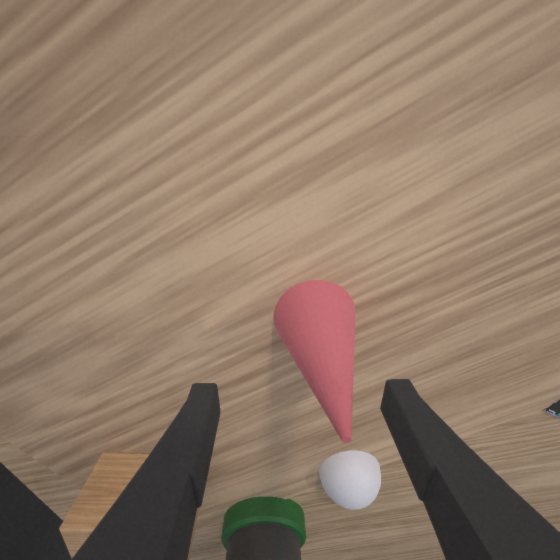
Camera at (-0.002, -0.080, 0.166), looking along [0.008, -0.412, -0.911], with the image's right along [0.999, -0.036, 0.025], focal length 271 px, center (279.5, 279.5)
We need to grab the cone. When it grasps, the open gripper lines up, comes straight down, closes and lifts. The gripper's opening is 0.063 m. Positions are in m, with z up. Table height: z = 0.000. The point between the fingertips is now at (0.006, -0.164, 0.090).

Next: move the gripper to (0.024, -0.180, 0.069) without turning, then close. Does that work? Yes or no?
Yes
